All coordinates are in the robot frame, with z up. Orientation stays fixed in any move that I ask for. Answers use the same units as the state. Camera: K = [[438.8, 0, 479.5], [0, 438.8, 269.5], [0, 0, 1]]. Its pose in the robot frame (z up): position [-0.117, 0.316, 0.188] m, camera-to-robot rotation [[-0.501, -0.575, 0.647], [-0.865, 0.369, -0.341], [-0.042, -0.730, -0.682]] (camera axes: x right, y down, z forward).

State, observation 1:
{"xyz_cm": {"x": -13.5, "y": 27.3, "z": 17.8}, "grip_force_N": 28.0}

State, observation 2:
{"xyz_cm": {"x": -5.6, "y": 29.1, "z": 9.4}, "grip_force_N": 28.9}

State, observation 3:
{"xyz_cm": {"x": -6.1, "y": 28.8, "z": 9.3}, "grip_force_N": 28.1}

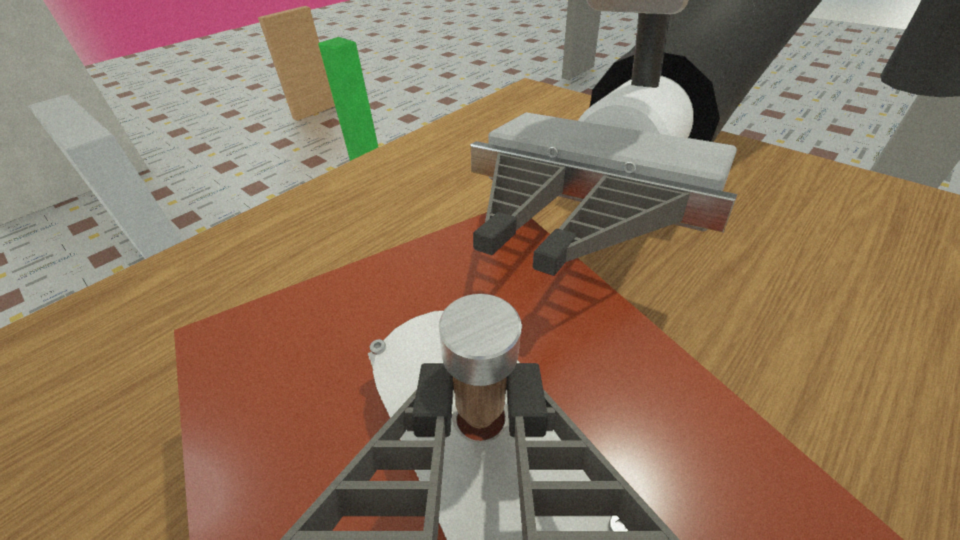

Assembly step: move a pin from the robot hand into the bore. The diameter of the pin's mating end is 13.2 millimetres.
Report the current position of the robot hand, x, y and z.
{"x": -6.1, "y": 28.8, "z": 9.3}

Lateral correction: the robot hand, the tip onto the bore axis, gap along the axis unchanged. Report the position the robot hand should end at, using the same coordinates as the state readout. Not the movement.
{"x": -6.1, "y": 28.8, "z": 9.3}

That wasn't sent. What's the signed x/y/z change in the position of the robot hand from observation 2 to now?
{"x": -0.5, "y": -0.3, "z": -0.1}
